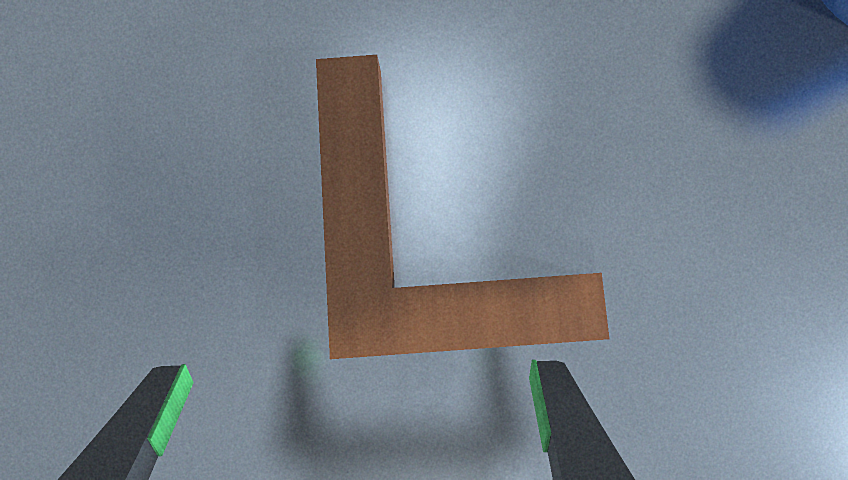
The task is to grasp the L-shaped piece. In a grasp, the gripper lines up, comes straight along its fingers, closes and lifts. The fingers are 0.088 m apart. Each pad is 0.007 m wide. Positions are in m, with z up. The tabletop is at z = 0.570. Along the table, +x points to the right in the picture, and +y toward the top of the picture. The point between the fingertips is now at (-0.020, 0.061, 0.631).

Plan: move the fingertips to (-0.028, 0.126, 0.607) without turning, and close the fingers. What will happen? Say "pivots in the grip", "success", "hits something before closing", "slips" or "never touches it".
never touches it
